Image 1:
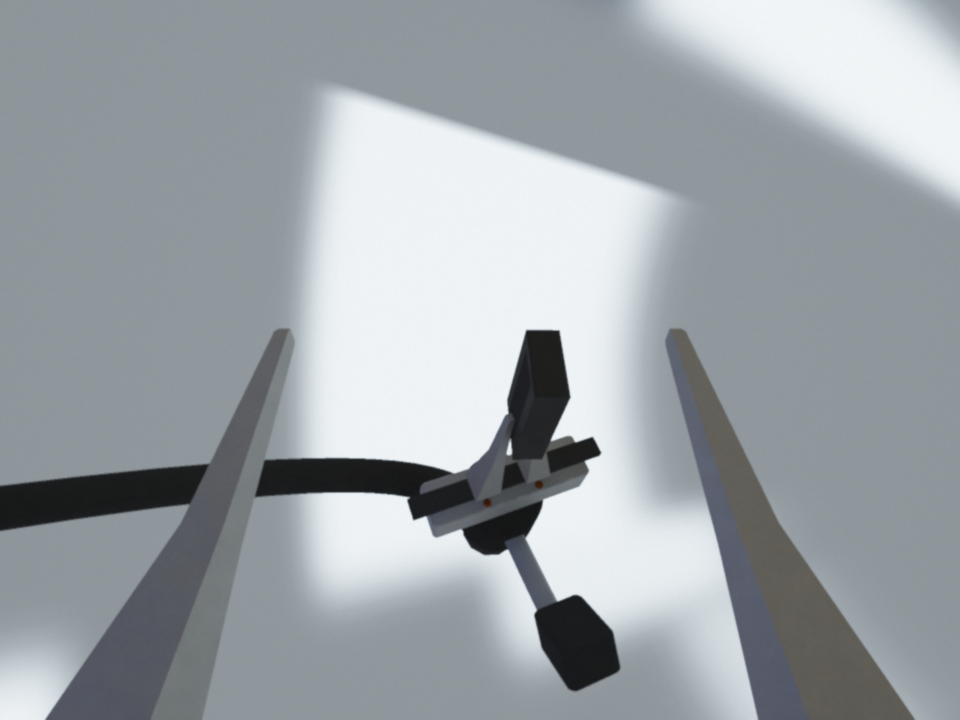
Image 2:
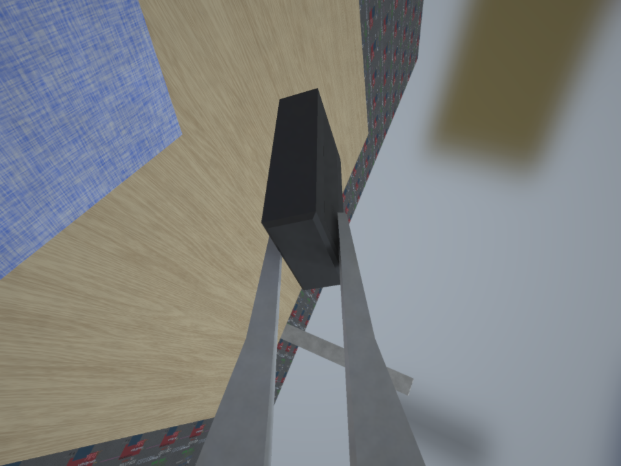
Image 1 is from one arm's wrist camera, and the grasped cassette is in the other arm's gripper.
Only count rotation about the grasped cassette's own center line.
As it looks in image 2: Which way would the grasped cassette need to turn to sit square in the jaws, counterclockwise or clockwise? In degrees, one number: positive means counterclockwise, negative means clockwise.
-18
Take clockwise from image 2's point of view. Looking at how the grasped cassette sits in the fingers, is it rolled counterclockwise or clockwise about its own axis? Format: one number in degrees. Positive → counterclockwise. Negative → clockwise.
18
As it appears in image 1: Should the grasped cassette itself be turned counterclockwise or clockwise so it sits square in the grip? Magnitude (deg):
Counterclockwise, 18°
